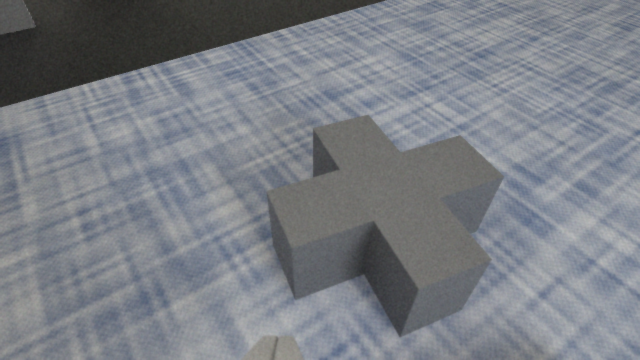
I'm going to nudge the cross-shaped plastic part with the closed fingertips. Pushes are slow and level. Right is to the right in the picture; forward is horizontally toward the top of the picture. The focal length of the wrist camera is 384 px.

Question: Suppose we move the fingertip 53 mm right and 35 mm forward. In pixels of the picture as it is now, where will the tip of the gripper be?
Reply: (436, 241)

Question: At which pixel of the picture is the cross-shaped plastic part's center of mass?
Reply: (382, 213)

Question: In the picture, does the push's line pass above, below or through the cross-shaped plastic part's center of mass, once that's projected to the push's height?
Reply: Below it

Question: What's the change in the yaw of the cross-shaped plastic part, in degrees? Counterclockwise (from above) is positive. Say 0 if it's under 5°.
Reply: 26
